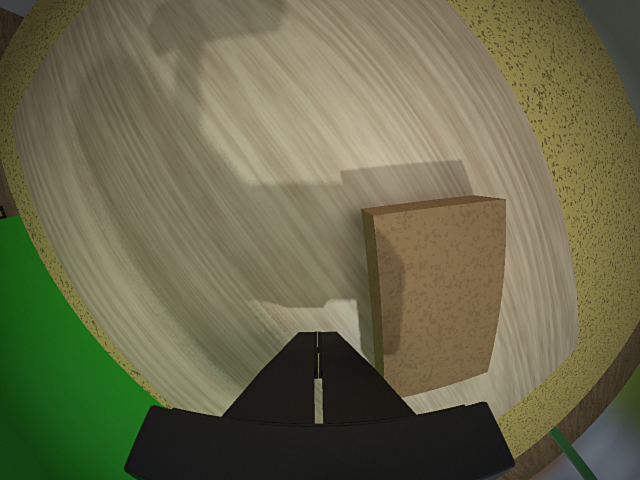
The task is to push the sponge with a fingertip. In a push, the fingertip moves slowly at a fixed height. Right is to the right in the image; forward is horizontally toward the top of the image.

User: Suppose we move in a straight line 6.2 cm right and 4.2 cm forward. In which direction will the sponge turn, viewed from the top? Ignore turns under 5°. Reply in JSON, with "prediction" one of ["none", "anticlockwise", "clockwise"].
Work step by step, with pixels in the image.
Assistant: The push goes from (317, 334) to (448, 250).
In the image, it goes mostly right.
The center of mass is at (436, 301).
The push's line passes above the center of mass.
Pushing right, above the center of mass, turns it clockwise.
Answer: {"prediction": "clockwise"}
